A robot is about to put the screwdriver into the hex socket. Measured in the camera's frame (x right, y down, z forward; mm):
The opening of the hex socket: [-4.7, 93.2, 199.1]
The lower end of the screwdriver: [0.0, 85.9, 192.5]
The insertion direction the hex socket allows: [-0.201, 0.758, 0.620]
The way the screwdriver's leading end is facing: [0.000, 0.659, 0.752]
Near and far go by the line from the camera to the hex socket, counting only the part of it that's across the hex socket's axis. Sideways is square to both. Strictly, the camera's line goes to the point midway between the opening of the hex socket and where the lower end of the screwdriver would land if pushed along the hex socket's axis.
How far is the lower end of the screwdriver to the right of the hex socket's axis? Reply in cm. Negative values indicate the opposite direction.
+0.26
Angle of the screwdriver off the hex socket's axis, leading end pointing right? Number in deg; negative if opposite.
+7
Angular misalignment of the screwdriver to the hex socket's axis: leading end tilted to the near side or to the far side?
Far side
